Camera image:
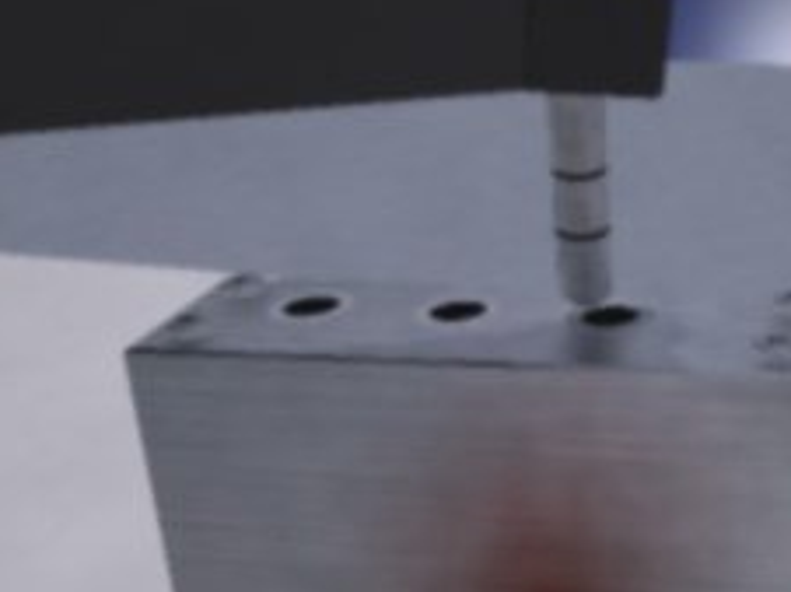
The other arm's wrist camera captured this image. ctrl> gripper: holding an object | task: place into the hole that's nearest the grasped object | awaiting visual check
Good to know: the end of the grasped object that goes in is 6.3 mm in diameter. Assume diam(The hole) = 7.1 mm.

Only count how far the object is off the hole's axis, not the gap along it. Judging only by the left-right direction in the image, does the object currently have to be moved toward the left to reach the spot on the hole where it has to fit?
No

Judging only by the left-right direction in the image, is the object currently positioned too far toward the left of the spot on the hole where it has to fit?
Yes

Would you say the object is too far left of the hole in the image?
Yes

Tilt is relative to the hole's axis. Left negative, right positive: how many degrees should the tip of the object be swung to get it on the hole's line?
2°

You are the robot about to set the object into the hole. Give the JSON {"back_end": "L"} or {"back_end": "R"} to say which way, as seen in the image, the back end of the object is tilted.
{"back_end": "R"}

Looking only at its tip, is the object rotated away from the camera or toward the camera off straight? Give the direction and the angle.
Away from the camera, 8°
